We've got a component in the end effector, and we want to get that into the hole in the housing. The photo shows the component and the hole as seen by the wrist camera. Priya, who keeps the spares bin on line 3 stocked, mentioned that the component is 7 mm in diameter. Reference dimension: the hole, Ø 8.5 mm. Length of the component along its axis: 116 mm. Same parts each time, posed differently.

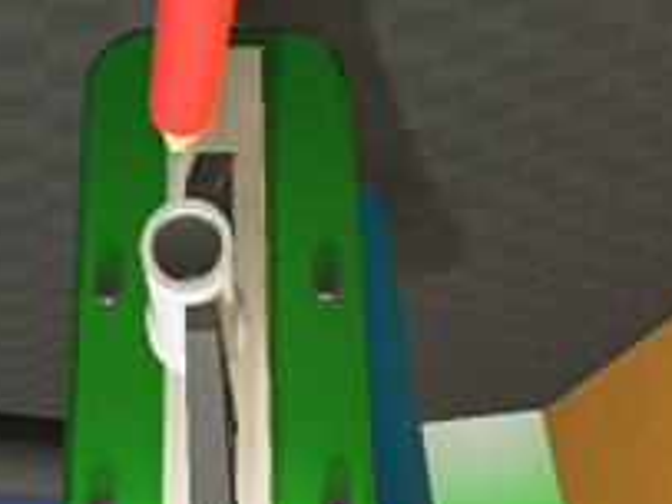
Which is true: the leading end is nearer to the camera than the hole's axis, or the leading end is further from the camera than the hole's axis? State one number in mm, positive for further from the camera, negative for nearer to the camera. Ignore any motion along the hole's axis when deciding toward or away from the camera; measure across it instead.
8.5

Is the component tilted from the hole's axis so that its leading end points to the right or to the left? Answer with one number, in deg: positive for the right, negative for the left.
-5.0

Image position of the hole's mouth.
[187, 245]

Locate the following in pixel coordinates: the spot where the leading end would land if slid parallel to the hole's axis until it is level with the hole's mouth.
[178, 174]

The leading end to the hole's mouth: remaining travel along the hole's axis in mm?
6.8 mm

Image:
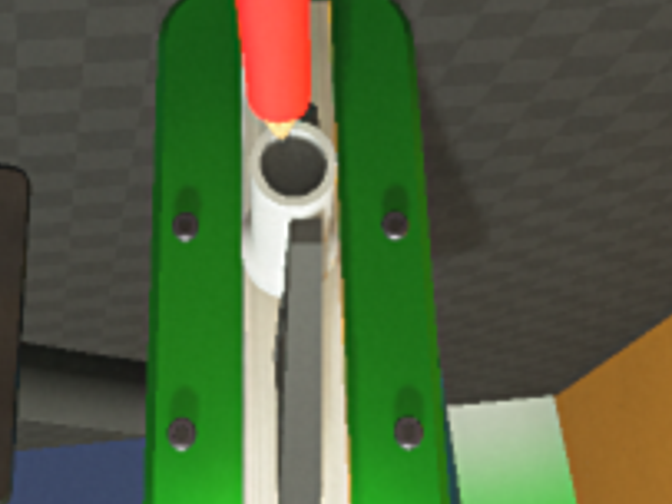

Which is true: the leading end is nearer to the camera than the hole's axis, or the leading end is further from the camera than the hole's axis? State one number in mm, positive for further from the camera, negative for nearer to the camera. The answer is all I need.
-1.1

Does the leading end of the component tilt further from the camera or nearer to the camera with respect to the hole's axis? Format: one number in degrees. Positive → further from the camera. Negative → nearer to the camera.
1.0

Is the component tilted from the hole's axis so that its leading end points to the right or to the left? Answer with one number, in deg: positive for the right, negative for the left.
1.8

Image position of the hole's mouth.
[293, 163]

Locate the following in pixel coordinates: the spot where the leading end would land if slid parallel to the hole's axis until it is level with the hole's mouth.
[280, 171]

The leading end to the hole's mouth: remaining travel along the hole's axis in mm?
11.8 mm

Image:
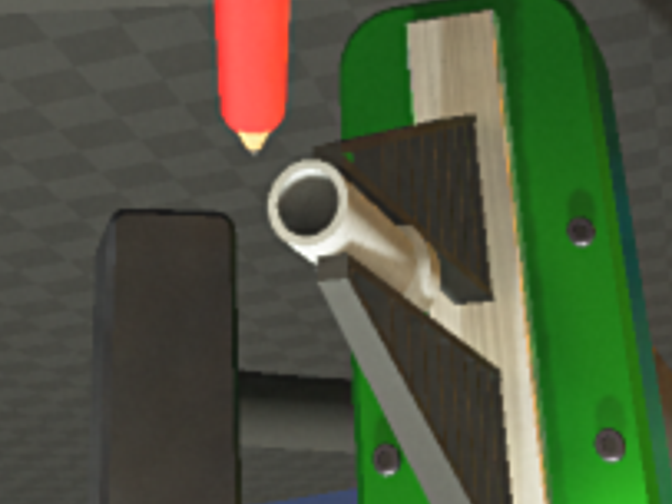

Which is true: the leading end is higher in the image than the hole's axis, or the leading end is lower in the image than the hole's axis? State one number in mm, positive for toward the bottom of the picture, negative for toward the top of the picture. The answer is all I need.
-0.2

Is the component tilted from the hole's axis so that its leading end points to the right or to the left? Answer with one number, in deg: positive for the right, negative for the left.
-21.2

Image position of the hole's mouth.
[307, 202]

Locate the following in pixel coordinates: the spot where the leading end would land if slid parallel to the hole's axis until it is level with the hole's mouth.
[311, 201]

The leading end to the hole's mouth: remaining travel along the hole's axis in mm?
20.4 mm

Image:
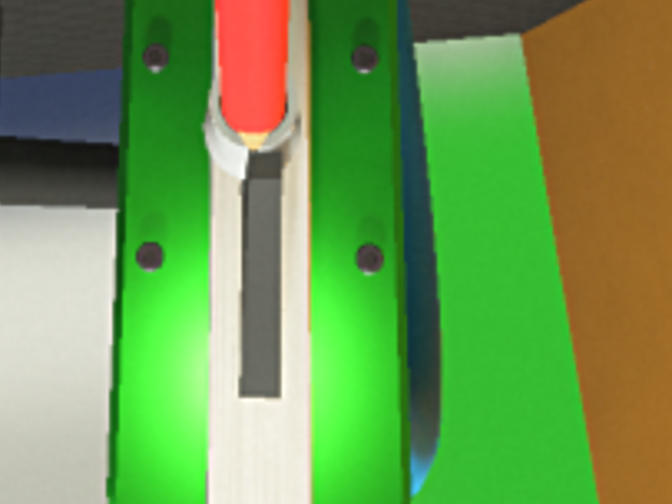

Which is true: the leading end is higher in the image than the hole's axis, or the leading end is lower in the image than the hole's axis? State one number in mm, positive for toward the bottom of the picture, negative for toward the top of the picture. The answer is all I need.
6.2

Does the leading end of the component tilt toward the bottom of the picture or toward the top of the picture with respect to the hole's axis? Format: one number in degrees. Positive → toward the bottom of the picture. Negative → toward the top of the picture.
14.1

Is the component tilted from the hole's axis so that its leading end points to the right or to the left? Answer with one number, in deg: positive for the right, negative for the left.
0.4

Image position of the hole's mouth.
[253, 101]

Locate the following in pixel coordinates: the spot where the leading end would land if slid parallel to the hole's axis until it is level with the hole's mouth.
[253, 154]

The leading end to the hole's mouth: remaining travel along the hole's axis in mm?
Hard to tell when looking along the axis: probably 0 to 6 mm. A look from the side would help.

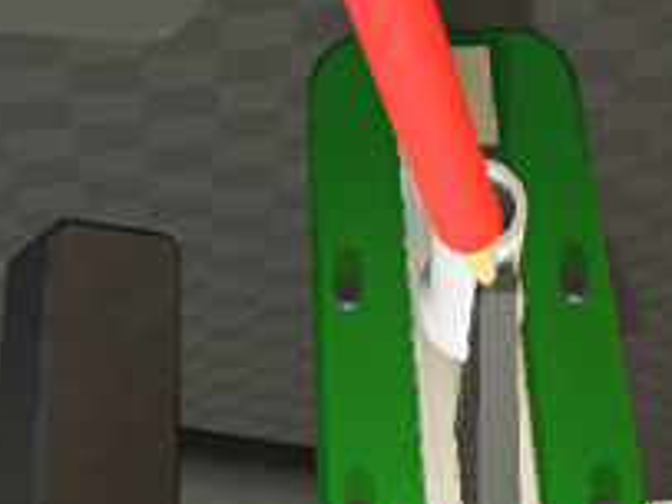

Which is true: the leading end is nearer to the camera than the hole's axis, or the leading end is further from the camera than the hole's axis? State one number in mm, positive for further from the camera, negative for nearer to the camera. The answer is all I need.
-10.1

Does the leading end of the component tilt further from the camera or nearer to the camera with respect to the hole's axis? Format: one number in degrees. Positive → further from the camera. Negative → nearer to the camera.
-4.8

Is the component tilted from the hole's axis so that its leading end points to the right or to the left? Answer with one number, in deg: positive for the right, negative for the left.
11.1

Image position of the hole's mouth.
[478, 204]

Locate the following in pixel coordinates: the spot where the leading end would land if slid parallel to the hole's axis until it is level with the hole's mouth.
[490, 297]

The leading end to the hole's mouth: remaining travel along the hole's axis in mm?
2.8 mm

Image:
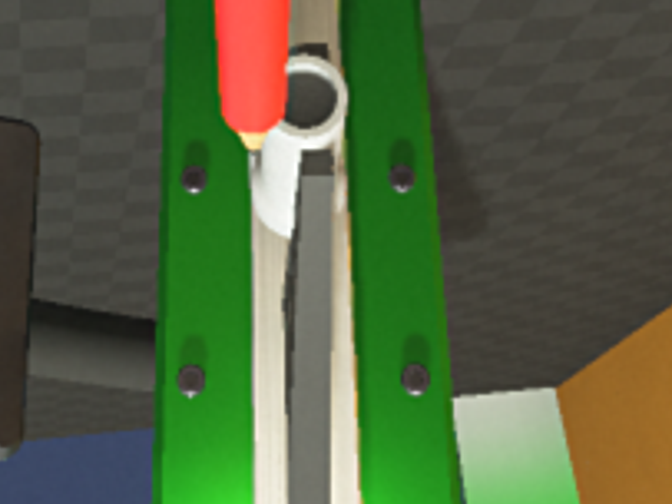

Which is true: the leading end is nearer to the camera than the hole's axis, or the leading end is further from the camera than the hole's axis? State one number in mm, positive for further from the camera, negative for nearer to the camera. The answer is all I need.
-10.6

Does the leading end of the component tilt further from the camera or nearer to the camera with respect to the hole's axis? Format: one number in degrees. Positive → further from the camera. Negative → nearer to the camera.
0.0

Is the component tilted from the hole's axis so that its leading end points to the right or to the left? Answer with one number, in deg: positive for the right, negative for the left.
0.0

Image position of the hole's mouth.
[304, 96]

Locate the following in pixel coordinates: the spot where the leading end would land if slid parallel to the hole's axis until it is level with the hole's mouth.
[254, 177]

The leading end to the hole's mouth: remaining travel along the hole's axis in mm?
9.2 mm

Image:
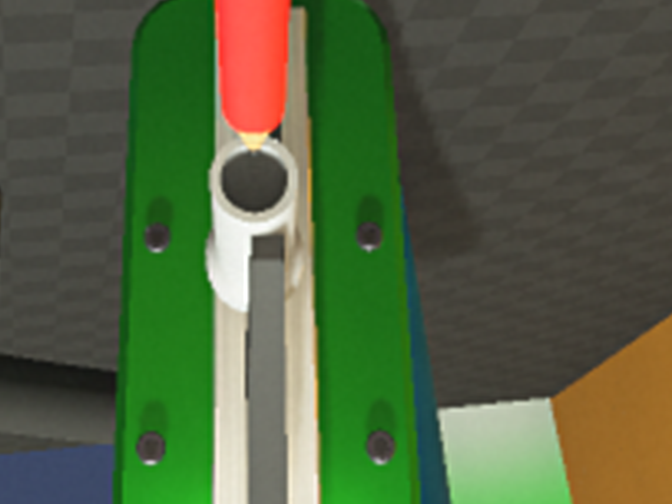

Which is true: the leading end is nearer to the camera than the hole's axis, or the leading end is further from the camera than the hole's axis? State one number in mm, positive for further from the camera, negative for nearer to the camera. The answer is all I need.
0.0

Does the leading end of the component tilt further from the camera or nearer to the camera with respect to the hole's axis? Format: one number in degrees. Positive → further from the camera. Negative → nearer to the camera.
0.0

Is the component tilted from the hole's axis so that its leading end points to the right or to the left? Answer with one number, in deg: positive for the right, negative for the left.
0.0

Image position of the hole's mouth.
[254, 178]

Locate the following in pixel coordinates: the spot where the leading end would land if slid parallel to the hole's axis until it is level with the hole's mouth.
[254, 178]

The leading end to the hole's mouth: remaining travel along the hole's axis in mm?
9.6 mm

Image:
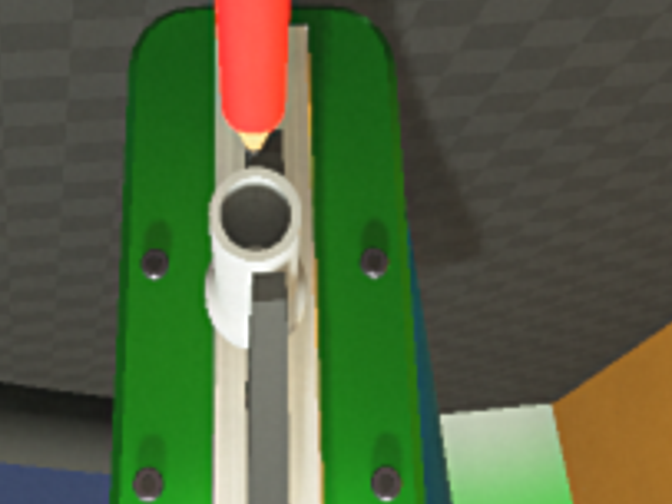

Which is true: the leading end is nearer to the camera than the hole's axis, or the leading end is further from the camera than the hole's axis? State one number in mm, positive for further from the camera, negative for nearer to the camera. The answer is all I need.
6.1

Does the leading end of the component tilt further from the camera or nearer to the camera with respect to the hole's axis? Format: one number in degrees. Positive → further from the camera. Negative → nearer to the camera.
0.0

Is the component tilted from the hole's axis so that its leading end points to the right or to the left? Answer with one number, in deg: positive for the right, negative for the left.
0.0

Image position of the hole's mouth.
[255, 214]

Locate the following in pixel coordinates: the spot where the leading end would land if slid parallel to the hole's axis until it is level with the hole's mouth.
[254, 162]

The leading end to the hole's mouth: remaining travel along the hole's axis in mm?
3.4 mm
